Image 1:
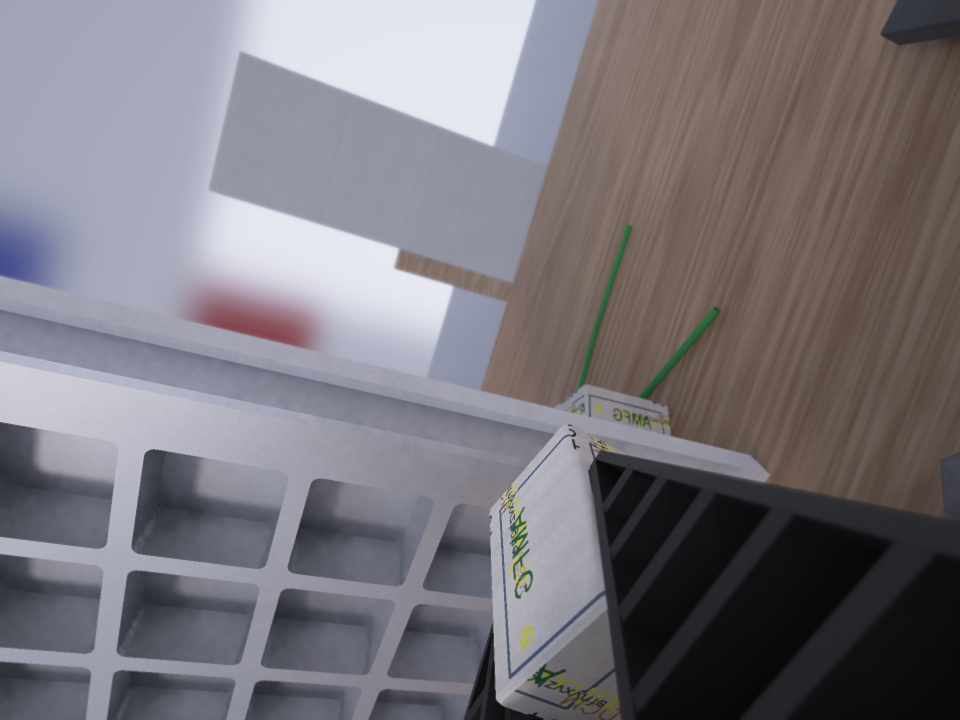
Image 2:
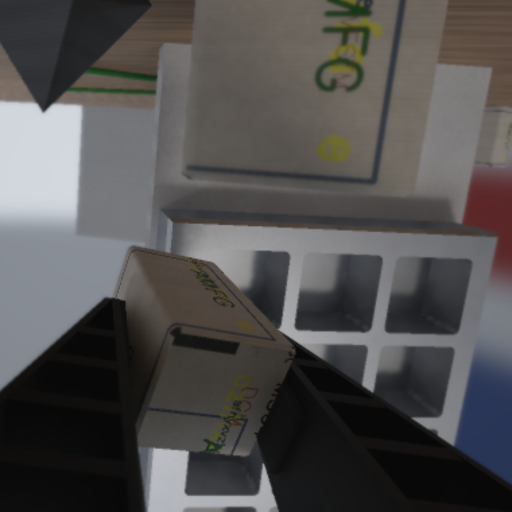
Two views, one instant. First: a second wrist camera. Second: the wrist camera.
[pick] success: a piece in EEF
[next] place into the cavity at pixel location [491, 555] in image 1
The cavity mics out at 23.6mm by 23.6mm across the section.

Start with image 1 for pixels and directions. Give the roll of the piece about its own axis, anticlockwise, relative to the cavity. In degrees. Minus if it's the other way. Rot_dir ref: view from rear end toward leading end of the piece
-12.4
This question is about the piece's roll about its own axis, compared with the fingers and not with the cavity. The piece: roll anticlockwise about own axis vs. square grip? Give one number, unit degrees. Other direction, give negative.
-6.2
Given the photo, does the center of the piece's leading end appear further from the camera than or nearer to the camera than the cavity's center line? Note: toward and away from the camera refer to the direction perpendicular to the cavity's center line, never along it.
Nearer
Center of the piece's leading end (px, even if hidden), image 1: x=579, y=495
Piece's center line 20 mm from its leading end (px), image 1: x=604, y=599
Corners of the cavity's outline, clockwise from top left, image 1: x=455, y=501, x=563, y=520, x=522, y=602, x=420, y=589
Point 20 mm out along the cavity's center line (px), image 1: x=511, y=641
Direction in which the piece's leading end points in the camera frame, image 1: [-0.01, -0.47, 0.88]
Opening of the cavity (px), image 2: x=245, y=290
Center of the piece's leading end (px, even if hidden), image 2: x=158, y=295
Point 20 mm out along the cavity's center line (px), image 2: x=281, y=325
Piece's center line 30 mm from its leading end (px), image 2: x=210, y=391
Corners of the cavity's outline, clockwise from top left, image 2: x=208, y=248, x=291, y=251, x=280, y=330, x=200, y=328
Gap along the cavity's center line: 13 mm
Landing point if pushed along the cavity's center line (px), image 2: x=149, y=275
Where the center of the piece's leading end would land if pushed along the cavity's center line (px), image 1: x=556, y=450
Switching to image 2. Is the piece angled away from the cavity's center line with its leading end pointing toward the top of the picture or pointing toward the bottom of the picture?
Up
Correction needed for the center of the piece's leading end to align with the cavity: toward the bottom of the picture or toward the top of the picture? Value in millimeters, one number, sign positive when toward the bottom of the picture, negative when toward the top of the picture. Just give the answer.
5
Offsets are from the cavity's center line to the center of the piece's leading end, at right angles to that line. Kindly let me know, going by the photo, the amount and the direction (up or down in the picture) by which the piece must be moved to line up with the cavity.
Down, 5 mm
